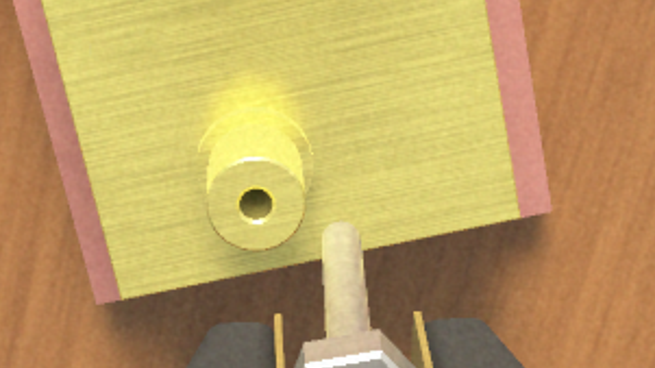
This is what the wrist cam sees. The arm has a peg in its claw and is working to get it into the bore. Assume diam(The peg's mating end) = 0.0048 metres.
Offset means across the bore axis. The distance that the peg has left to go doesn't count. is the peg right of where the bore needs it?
yes

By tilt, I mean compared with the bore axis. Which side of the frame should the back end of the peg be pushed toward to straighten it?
Right

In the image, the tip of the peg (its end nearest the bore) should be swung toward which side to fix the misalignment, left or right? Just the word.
left

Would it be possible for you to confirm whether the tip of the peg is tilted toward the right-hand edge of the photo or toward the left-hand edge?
It is tilted toward the right-hand edge.

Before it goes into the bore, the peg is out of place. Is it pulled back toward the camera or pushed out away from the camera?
Pulled back
